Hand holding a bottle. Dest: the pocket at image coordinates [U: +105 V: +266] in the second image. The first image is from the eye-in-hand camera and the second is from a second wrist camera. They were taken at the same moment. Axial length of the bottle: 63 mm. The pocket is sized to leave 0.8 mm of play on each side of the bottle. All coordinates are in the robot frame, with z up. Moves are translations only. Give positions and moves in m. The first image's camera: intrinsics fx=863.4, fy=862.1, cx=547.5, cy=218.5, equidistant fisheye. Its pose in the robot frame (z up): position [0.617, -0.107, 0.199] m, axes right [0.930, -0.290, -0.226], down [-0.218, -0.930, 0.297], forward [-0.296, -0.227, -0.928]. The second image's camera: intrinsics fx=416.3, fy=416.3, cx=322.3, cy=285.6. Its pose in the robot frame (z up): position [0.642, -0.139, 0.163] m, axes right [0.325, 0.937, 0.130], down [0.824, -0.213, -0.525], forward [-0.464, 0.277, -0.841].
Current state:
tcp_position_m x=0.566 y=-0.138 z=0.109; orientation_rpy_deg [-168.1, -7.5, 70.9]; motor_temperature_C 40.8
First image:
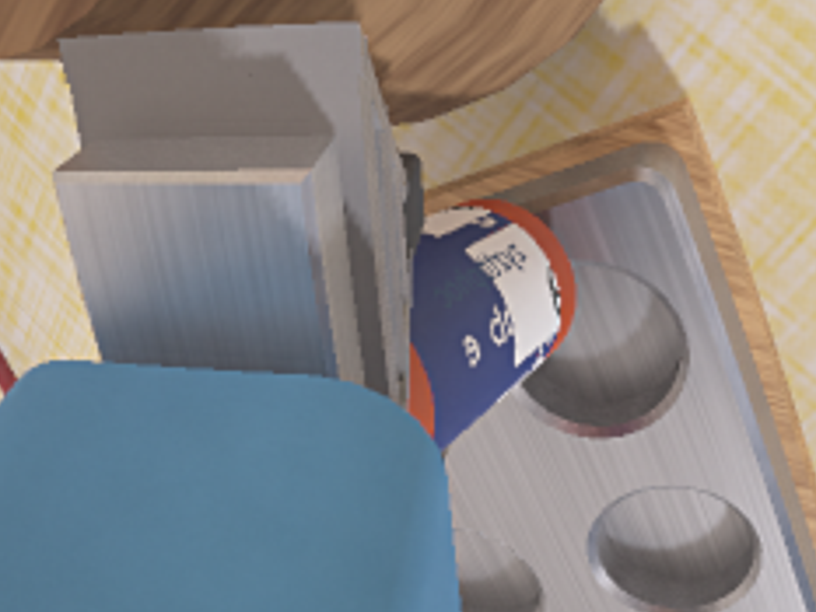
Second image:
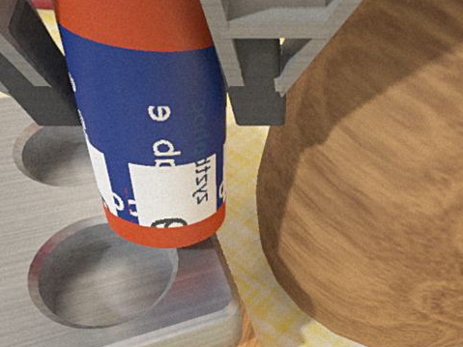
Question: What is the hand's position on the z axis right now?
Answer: 0.109
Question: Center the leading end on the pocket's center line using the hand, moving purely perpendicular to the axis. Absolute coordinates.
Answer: x=0.575 y=-0.153 z=0.109
